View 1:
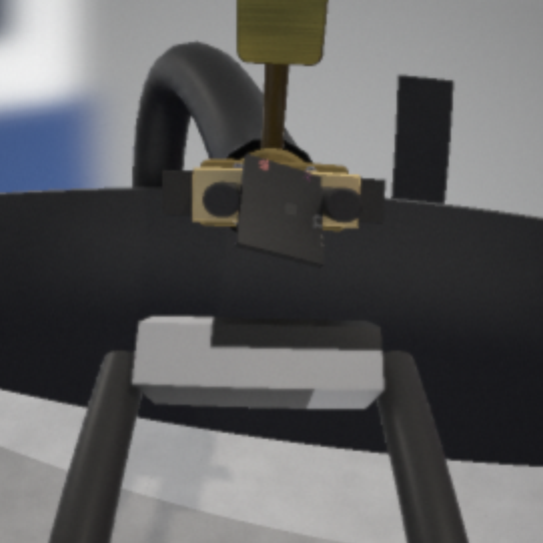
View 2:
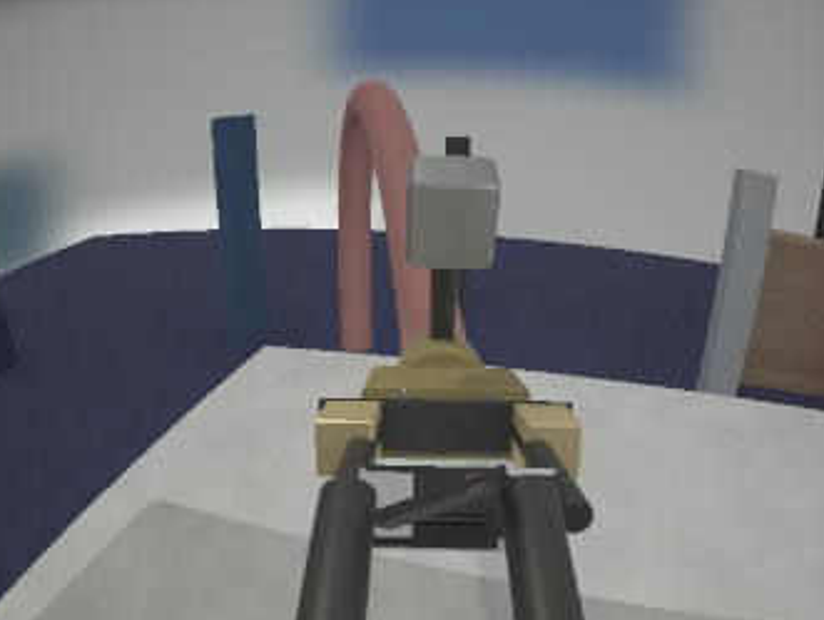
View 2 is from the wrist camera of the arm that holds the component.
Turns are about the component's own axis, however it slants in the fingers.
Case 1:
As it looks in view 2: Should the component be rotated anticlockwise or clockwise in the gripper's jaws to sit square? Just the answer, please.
Clockwise

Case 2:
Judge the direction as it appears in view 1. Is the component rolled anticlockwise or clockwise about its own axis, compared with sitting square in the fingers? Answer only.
Clockwise

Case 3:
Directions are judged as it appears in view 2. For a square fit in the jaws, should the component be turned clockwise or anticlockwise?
Clockwise
